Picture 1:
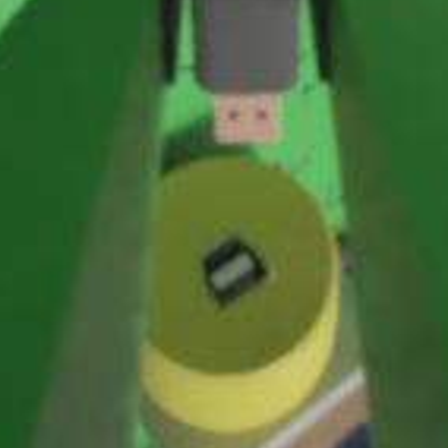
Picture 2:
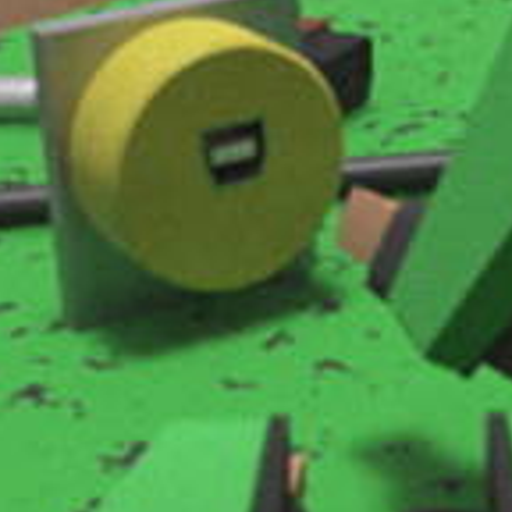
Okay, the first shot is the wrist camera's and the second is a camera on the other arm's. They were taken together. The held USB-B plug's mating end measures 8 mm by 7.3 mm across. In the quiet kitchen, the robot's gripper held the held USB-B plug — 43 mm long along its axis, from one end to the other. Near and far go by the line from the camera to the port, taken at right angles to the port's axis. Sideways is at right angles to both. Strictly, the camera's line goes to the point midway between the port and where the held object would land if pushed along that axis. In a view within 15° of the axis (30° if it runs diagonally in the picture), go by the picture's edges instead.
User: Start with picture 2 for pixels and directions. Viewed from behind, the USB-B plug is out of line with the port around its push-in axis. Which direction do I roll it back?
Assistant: Counterclockwise
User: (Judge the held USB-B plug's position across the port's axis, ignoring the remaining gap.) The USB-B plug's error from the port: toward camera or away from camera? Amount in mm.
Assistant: Toward camera, 3 mm.
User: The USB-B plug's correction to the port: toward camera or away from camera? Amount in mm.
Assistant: Away from camera, 3 mm.
